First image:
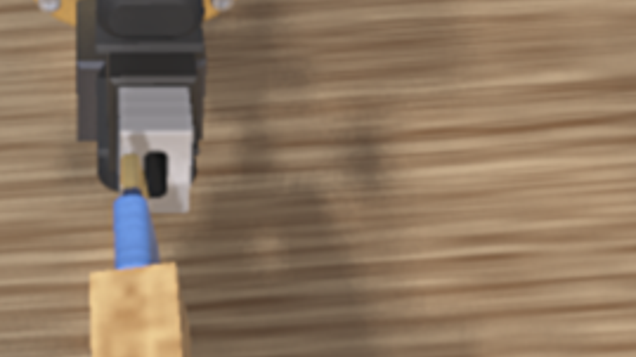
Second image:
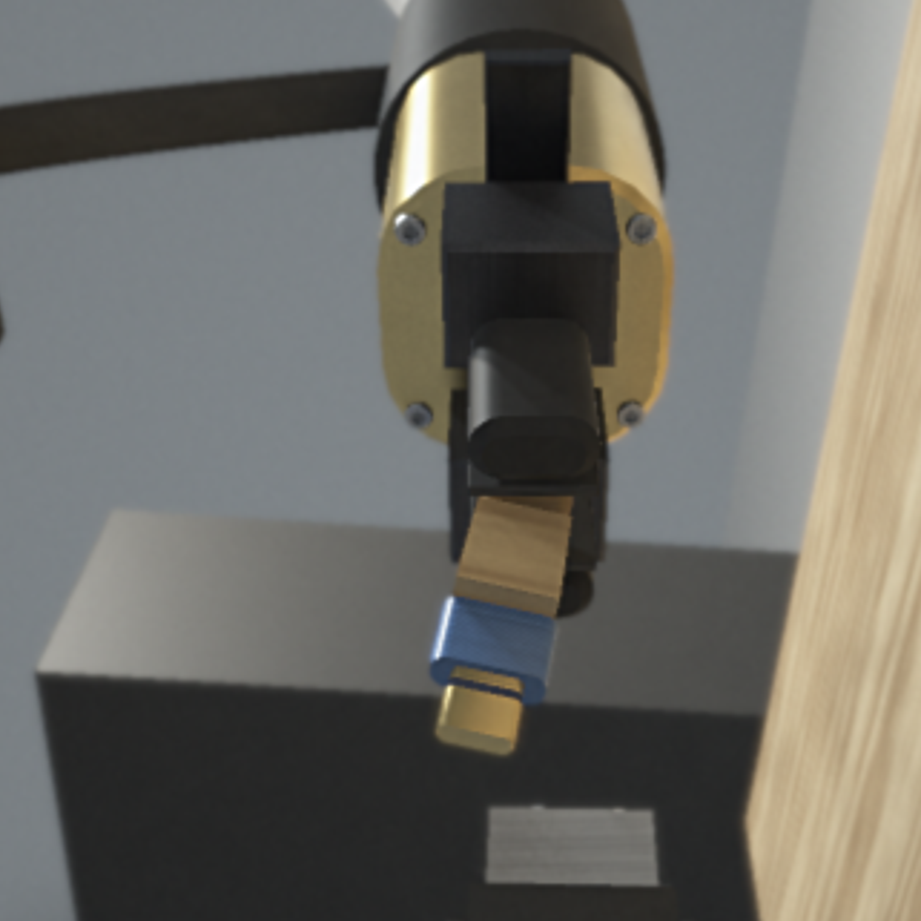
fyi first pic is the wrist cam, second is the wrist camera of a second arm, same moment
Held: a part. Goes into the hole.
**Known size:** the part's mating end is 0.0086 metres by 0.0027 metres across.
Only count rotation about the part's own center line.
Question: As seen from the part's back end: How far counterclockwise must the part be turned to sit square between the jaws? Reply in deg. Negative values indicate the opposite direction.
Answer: -10
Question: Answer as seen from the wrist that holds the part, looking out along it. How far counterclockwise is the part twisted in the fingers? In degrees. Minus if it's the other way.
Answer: +10
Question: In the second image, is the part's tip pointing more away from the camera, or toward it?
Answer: toward
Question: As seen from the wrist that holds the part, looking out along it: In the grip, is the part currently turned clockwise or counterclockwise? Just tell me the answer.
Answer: counterclockwise
